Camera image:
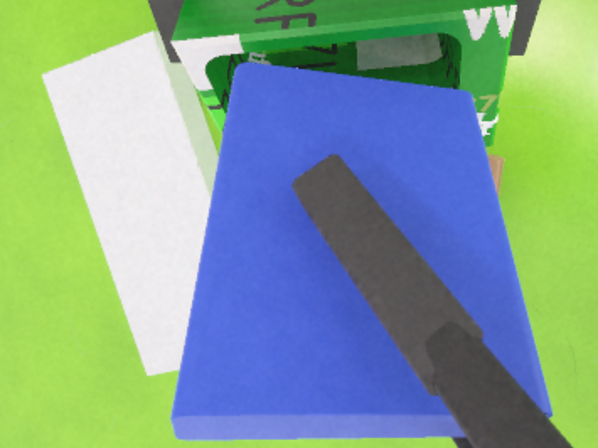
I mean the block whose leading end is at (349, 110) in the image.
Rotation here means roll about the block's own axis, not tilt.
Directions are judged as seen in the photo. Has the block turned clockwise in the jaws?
Yes
